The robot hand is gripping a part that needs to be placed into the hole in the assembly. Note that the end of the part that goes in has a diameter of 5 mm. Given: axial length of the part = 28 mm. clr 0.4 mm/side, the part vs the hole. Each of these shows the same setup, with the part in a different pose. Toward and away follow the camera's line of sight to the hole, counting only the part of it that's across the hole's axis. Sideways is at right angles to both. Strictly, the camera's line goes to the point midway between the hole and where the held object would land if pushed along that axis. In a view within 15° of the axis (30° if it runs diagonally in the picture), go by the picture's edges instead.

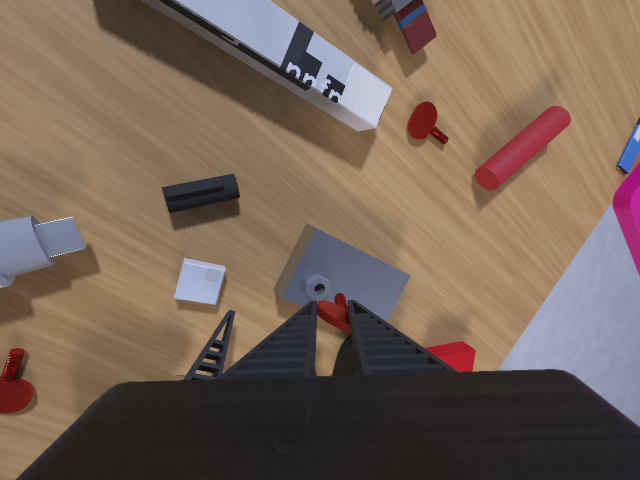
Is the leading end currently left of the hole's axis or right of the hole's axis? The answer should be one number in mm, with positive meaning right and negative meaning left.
+0.3
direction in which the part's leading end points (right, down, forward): [0.00, -0.19, 0.98]

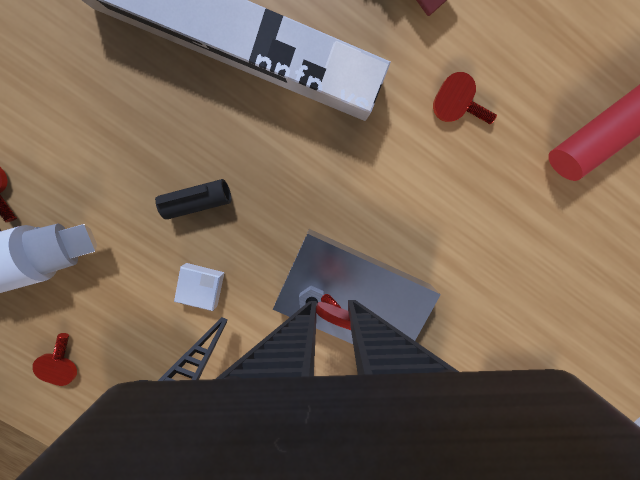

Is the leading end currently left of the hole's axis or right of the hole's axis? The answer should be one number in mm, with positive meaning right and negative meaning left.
+6.2

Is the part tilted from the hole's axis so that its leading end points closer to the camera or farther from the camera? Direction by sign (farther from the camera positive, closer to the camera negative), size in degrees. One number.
+1
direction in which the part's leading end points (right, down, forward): [-0.28, -0.17, 0.95]

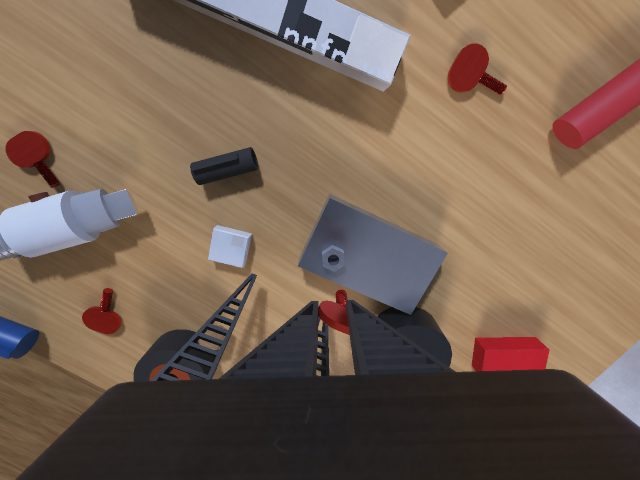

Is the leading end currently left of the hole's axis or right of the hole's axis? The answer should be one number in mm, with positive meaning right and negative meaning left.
+1.9

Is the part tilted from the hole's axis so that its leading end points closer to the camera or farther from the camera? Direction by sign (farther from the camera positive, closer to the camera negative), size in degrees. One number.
-1
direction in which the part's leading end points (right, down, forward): [-0.01, -0.31, 0.95]

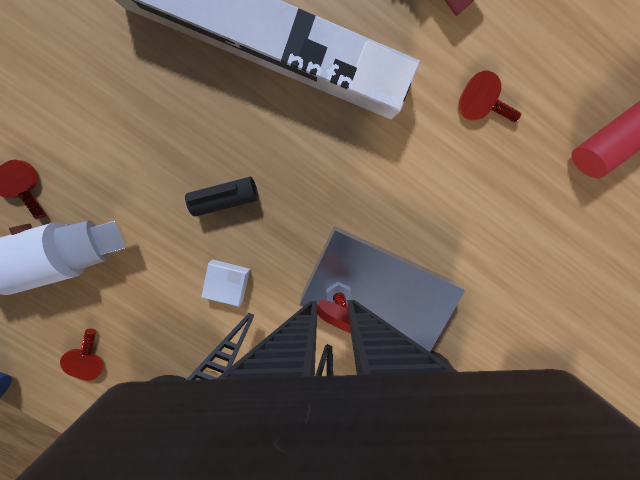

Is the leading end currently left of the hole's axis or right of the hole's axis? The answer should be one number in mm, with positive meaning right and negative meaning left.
+0.3

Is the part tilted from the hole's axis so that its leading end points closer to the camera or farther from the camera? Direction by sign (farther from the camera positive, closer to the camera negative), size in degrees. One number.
0
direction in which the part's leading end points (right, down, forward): [0.00, -0.19, 0.98]

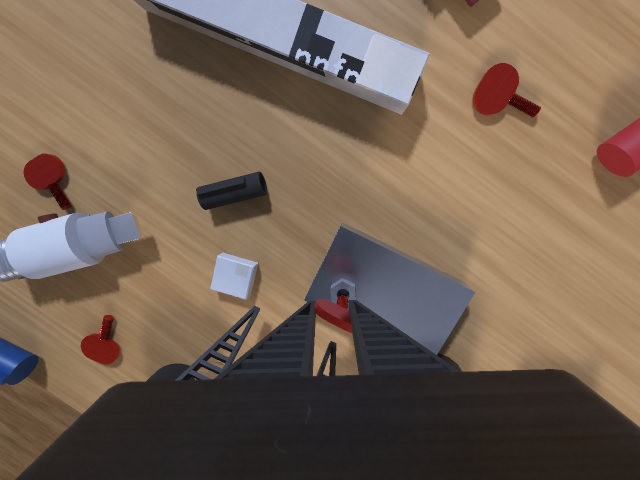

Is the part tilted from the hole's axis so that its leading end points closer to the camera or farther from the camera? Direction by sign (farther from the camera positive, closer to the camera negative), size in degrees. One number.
+4
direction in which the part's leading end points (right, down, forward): [0.09, -0.11, 0.99]

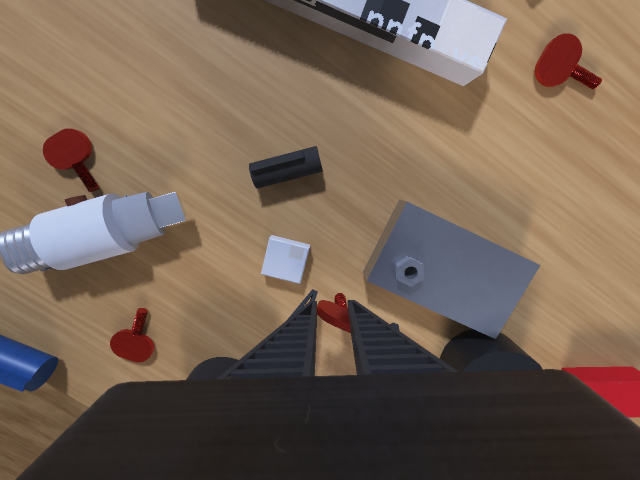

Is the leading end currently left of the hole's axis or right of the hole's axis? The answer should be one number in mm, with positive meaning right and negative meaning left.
-32.5

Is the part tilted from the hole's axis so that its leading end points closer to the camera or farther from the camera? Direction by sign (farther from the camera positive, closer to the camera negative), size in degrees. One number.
0
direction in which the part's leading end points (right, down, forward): [0.00, -0.19, 0.98]

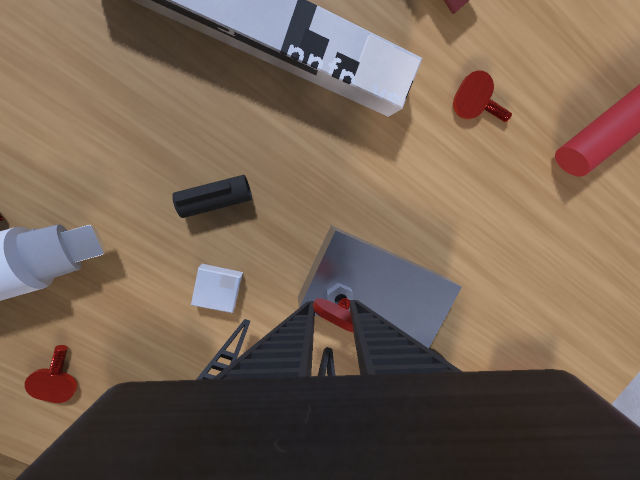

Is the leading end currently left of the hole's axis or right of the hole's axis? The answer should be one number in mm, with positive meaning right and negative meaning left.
+1.0

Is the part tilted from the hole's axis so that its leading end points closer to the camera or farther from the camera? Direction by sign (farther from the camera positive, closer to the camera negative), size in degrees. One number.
+15
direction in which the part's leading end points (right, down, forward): [0.17, -0.04, 0.98]

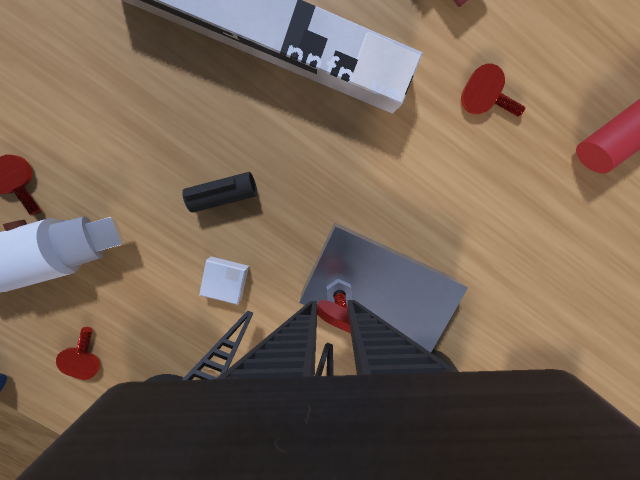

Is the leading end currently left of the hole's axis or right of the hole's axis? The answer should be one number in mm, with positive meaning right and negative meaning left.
0.0

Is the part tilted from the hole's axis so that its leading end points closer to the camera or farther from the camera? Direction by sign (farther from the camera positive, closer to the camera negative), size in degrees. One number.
0
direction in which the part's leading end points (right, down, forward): [0.00, -0.19, 0.98]
